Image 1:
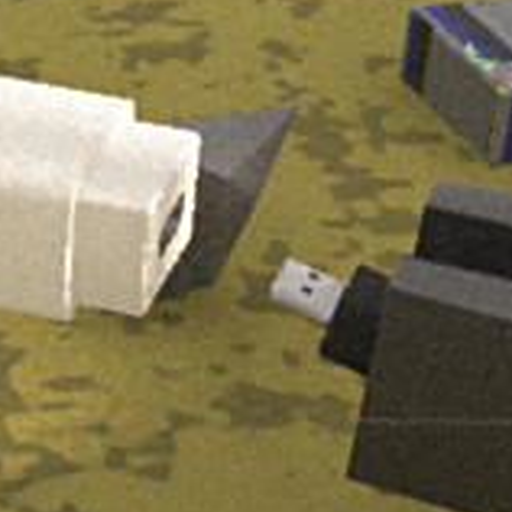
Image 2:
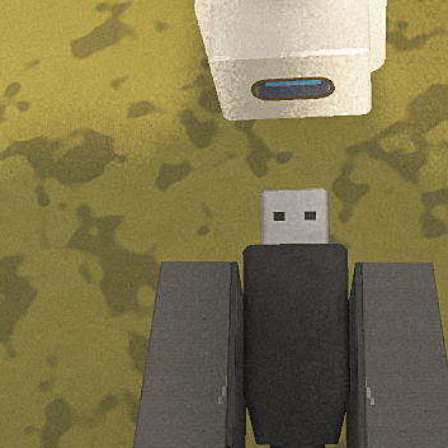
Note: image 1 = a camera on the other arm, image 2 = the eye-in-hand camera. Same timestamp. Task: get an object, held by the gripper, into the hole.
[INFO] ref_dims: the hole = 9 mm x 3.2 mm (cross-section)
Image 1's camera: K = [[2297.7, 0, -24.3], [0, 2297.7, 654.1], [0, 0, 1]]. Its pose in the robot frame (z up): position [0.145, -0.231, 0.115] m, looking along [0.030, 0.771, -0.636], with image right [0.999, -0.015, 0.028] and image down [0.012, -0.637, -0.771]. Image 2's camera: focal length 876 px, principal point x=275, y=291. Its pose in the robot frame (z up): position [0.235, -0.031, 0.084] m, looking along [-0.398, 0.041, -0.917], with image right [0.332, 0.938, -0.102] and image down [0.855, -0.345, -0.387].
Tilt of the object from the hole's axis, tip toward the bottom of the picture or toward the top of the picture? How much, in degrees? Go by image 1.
up, 13.5°
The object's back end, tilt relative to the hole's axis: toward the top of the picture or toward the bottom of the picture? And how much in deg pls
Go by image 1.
down, 13.5°
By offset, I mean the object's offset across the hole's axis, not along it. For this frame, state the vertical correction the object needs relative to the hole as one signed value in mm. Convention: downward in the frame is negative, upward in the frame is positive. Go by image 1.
+3.4 mm
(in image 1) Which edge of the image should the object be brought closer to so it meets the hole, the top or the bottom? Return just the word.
top
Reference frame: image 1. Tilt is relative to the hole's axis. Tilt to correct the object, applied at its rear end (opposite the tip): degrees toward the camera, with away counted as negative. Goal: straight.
7.6°
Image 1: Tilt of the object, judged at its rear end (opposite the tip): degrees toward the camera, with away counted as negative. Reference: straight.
-7.6°
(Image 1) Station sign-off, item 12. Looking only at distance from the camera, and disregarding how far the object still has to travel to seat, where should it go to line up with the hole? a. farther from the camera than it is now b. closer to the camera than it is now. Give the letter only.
b
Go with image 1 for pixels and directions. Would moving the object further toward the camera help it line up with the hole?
Yes
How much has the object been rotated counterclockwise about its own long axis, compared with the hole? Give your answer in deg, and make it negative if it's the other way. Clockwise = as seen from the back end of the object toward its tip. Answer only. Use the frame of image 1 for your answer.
-4.7
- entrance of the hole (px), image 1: x=171, y=224
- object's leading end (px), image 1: x=276, y=279
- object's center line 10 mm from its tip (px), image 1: x=363, y=319
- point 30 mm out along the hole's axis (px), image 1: x=455, y=280
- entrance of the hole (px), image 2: x=292, y=88
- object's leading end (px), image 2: x=294, y=190
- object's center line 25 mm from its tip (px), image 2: x=296, y=402
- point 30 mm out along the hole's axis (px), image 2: x=290, y=322
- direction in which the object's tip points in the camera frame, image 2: [-0.01, -0.99, 0.13]
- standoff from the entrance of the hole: 11.8 mm
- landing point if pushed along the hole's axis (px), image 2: x=295, y=107
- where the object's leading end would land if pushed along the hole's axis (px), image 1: x=168, y=257
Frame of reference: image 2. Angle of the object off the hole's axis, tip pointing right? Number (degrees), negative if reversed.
-1.1
